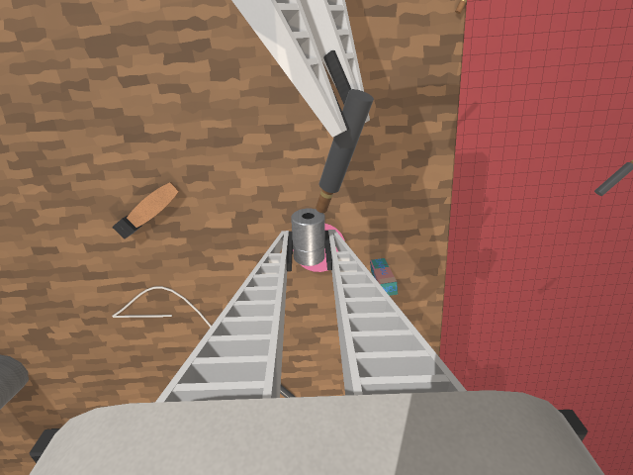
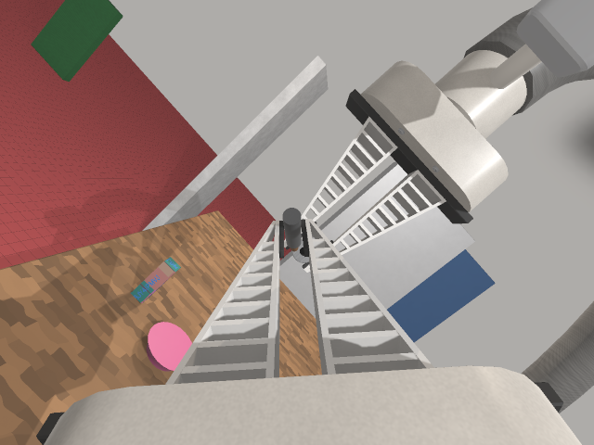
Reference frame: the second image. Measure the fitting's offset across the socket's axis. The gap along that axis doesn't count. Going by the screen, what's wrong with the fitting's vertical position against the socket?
It's high
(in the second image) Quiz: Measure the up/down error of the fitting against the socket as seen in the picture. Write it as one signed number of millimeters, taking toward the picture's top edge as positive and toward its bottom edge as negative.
+2.7 mm
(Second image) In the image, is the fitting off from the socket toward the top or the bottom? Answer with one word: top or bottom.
top
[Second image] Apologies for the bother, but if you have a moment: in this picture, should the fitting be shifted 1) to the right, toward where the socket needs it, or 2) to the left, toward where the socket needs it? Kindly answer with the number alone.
1
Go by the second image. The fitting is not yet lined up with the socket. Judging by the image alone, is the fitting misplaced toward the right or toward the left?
Toward the left
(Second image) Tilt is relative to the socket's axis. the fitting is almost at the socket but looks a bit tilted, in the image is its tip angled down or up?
its tip is angled down.
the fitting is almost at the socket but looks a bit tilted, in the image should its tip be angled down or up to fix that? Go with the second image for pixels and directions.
its tip should be angled up.
